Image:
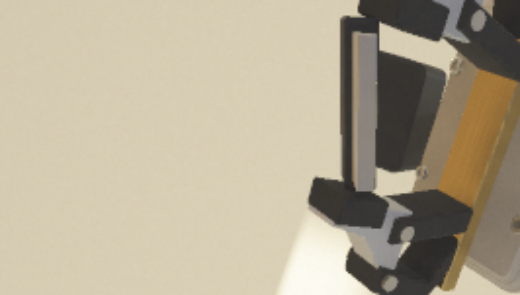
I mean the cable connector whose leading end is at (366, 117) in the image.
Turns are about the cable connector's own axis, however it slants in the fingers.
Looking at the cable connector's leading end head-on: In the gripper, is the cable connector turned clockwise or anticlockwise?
Anticlockwise
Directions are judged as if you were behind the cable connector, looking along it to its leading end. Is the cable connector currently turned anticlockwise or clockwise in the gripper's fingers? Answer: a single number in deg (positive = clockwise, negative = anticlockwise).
16
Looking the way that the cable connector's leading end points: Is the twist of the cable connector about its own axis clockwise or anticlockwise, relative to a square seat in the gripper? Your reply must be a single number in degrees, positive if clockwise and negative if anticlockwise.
16
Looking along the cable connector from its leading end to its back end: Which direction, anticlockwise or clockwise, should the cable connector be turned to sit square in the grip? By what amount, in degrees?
Clockwise, 16°
